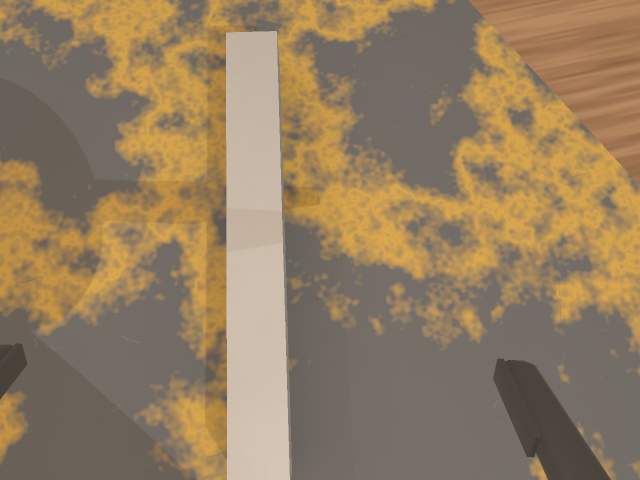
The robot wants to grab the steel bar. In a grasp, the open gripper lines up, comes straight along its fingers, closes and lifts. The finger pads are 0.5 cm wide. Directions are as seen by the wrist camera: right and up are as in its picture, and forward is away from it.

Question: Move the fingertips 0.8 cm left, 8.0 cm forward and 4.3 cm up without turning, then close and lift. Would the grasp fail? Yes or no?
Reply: No

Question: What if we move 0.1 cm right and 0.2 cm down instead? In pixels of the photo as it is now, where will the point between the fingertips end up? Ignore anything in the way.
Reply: [267, 372]

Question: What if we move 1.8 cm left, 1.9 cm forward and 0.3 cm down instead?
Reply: [193, 356]

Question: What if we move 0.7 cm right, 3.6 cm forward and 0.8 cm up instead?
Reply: [301, 300]

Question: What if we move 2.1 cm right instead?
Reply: [365, 360]
